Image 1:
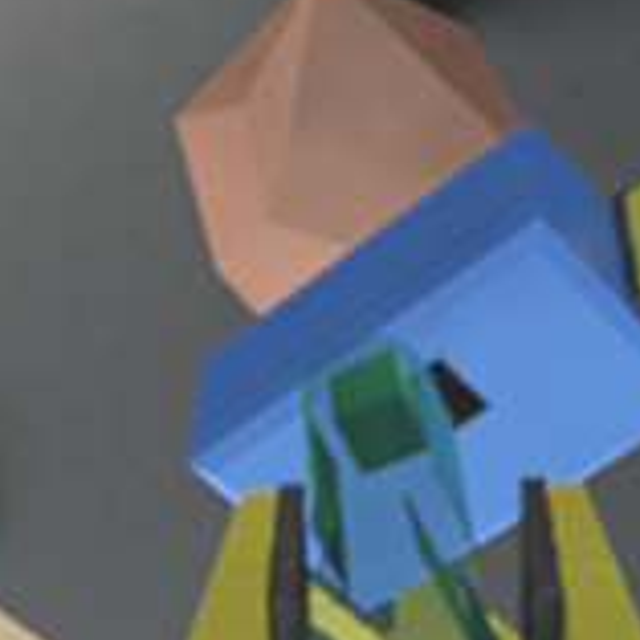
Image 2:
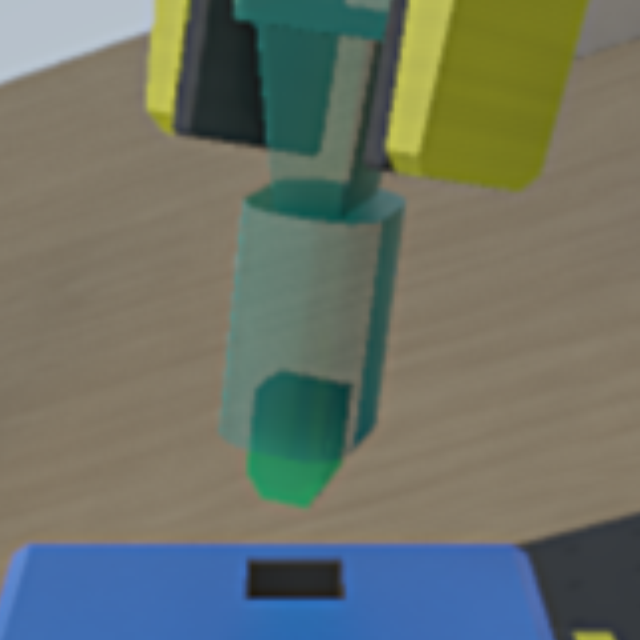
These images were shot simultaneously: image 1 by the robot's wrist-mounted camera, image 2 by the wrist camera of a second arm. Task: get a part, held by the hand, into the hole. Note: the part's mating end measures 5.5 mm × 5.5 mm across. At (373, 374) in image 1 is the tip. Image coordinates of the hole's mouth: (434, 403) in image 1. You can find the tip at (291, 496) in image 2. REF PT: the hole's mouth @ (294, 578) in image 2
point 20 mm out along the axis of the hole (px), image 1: (438, 575)
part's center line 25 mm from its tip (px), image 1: (400, 580)
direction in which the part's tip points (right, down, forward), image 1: [-0.09, -0.55, 0.83]
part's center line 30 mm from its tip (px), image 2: (342, 68)
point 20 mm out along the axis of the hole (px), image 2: (296, 291)
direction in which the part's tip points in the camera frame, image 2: [-0.11, 0.93, 0.36]
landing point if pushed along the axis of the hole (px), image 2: (291, 538)
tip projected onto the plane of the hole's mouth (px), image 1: (373, 350)
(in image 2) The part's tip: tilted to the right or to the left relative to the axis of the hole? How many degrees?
left, 6°
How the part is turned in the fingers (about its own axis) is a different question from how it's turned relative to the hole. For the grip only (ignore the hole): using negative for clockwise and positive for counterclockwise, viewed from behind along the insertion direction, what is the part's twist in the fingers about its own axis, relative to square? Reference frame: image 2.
21°
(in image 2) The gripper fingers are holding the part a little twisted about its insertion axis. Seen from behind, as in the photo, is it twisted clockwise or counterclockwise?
Counterclockwise
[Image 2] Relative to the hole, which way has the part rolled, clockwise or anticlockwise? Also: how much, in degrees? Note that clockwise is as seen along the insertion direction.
clockwise, 18°
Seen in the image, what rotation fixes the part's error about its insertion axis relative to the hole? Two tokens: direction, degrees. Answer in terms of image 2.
anticlockwise 18
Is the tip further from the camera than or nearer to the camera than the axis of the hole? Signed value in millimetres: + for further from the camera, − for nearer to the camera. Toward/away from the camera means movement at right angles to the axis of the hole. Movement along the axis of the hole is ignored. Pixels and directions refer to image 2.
7.1
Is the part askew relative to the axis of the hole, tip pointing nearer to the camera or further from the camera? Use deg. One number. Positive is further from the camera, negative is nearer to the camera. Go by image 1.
4
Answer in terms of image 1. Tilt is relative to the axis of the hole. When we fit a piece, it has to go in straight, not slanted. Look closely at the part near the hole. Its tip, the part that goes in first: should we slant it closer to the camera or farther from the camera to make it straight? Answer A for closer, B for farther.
A
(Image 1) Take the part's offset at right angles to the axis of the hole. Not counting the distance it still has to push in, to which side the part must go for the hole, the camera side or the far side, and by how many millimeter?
To the far side, 5.3 mm.
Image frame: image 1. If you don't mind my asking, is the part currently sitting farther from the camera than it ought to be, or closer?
closer
